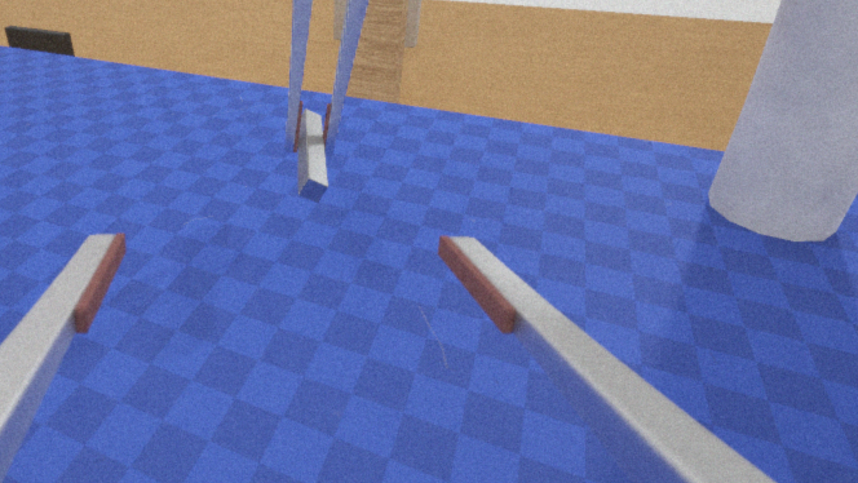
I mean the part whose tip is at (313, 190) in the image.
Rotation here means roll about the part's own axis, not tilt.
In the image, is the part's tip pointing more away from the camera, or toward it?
toward

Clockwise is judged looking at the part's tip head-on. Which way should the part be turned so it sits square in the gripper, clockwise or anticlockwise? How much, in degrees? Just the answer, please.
anticlockwise, 21°
